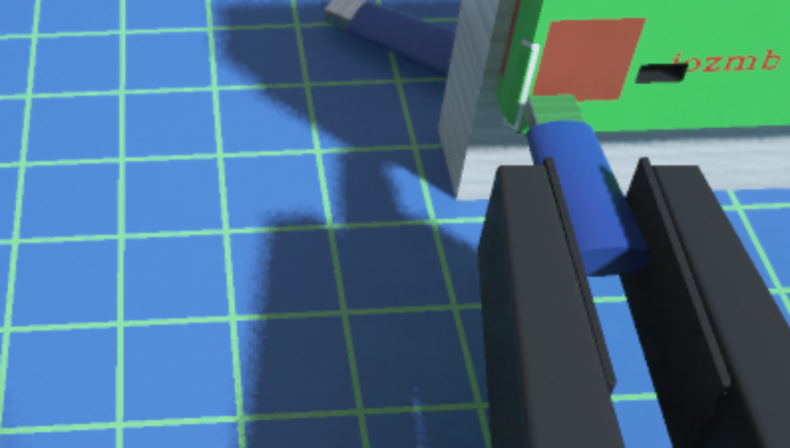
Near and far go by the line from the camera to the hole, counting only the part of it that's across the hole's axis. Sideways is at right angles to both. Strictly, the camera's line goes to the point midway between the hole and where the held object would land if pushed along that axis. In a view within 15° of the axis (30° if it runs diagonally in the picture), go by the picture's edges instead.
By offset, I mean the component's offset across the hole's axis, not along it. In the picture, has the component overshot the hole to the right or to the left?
It has overshot to the left.
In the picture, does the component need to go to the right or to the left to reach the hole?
It needs to go to the right.
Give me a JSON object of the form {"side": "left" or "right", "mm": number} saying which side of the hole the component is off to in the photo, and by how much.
{"side": "left", "mm": 15.7}
